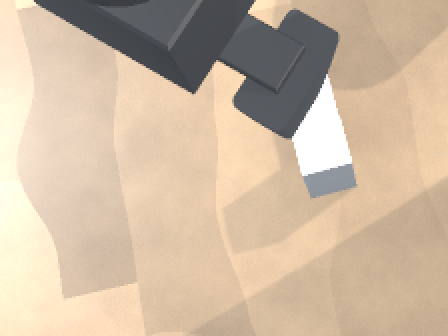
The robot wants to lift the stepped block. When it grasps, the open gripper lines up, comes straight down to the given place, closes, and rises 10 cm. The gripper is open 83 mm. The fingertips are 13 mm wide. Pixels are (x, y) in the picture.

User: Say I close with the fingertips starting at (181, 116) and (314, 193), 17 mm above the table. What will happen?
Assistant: A finger hits the stepped block on the way in.
